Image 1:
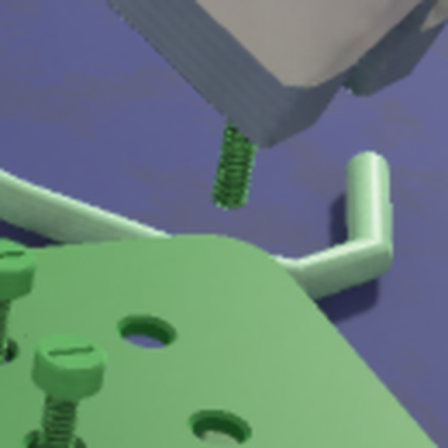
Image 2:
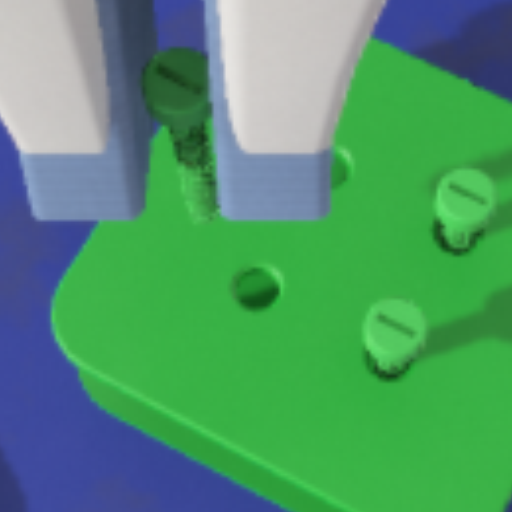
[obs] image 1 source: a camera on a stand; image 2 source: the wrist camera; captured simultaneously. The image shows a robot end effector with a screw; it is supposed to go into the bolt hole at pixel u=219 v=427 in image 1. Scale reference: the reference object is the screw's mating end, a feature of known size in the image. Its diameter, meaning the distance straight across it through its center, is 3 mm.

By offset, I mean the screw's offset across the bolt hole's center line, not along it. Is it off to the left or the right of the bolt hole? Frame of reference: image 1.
left
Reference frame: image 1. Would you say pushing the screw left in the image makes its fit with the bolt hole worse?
Yes
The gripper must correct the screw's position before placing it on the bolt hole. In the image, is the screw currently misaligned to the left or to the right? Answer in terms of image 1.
To the left
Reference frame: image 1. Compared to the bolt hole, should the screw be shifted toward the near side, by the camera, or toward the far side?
Toward the near side, 15.0 mm.
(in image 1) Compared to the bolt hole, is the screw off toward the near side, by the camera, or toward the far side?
Toward the far side, 15.0 mm.
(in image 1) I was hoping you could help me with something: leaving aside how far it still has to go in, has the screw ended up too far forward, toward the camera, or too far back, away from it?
back
